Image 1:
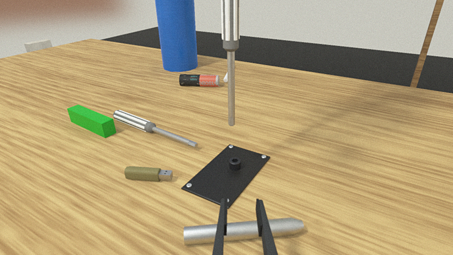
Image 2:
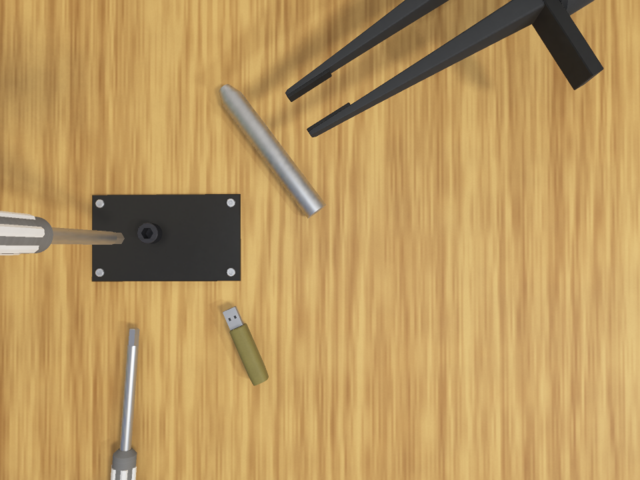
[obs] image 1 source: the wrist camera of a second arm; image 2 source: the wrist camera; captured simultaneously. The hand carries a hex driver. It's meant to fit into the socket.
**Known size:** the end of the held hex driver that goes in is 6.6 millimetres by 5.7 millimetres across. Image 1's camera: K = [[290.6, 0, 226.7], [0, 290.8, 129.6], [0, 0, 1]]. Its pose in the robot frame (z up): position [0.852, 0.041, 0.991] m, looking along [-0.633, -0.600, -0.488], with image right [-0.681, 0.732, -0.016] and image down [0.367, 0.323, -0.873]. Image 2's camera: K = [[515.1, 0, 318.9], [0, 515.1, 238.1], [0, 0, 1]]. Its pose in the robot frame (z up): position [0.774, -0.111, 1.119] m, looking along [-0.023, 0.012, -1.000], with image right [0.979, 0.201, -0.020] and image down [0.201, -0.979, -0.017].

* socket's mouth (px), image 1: x=235, y=160
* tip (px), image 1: x=231, y=124
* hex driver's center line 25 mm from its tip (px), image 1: x=231, y=101
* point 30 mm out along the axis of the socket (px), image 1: x=234, y=135
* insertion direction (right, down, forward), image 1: [0.02, 0.87, 0.49]
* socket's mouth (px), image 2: x=147, y=233
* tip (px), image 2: x=118, y=238
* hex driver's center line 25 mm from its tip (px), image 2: x=96, y=237
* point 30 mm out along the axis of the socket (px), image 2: x=127, y=231
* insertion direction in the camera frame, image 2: [0.02, 0.02, 1.00]
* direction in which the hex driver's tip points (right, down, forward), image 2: [0.02, 0.02, 1.00]
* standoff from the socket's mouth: 41 mm
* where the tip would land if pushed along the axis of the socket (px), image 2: x=146, y=239
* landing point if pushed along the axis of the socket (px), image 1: x=231, y=159

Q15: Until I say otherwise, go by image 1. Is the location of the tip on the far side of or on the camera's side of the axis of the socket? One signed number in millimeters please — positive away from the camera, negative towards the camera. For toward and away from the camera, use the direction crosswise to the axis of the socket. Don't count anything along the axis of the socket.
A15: 2

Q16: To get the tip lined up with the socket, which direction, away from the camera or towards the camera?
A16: towards

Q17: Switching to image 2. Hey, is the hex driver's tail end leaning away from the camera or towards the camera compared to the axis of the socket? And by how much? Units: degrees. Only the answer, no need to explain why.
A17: 0°
